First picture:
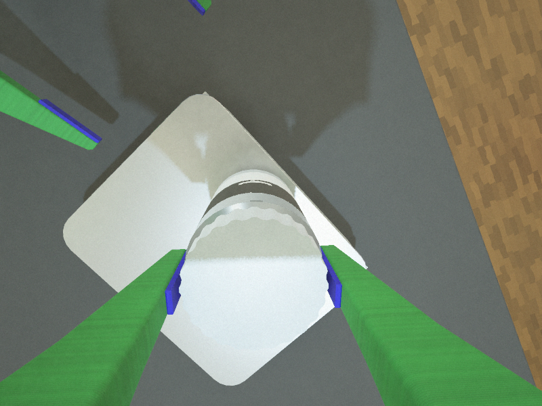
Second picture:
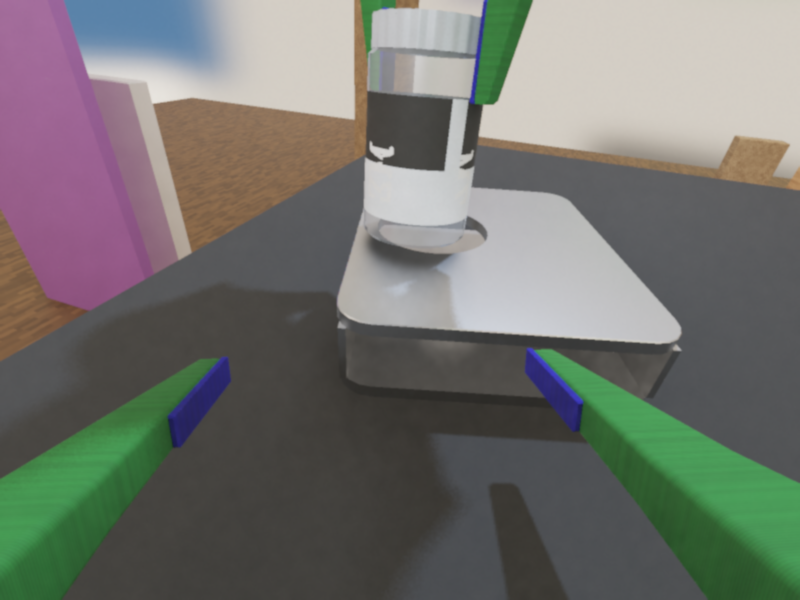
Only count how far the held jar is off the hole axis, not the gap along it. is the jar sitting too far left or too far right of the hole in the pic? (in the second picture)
too far left
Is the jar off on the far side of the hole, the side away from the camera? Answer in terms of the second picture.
No
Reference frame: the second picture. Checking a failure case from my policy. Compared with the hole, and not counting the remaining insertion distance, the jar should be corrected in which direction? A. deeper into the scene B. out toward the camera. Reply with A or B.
A
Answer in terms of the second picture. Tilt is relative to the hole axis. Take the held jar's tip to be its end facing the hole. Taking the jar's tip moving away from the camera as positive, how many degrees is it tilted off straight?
-5.5°
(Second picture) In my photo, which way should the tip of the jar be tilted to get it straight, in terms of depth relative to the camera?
Away from the camera
